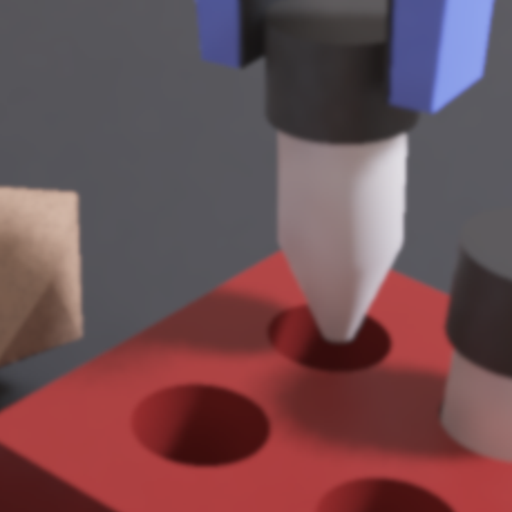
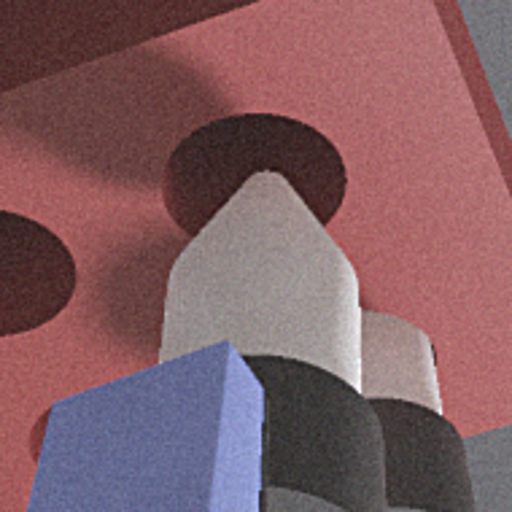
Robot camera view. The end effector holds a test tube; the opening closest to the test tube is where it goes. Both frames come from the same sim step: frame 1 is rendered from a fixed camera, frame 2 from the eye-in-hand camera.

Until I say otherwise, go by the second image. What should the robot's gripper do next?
Tilt the test tube's tail end 4 degrees right and 4 degrees farther from the camera, pivoting on its tip. Move the test tube 1 mm left. Then slide it straight in.
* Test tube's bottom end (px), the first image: x=337, y=333
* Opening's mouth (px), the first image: x=329, y=336
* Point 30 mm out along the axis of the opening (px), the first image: x=352, y=164
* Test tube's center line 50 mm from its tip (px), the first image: x=344, y=31
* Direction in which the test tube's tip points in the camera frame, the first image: [-0.01, 0.90, 0.44]
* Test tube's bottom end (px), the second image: x=267, y=189
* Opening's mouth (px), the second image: x=254, y=185
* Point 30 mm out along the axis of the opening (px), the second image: x=269, y=398
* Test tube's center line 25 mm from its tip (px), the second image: x=260, y=351
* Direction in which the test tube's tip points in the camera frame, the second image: [0.00, -0.64, 0.77]
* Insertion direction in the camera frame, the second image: [-0.07, -0.69, 0.72]
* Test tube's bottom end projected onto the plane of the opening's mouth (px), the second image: x=267, y=186
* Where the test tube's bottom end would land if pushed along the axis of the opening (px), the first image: x=337, y=335
